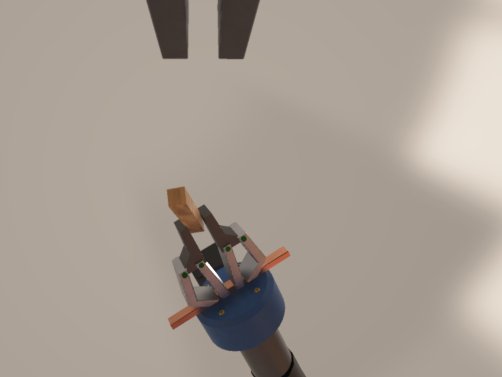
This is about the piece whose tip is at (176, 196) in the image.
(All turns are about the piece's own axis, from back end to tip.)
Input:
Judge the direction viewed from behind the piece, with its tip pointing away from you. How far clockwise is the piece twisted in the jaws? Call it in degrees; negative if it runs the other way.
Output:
-23

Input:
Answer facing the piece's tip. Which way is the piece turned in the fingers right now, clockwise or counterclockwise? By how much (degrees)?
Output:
Clockwise, 23 deg

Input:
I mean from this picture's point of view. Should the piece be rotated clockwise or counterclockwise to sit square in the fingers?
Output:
Counterclockwise

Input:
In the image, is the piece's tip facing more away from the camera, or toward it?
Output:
Toward

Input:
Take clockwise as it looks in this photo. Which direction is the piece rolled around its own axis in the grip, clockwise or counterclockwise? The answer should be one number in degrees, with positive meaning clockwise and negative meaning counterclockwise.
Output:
23
